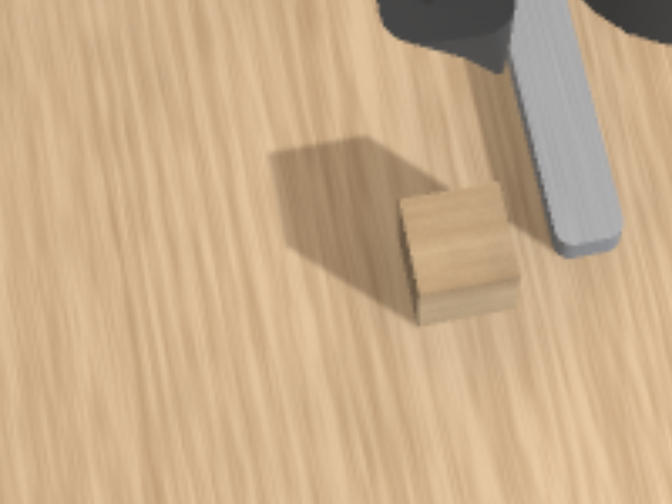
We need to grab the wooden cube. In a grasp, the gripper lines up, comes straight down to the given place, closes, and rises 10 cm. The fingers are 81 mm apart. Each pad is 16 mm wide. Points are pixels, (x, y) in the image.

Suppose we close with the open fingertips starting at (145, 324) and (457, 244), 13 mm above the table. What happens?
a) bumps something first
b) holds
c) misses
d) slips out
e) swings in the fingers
a
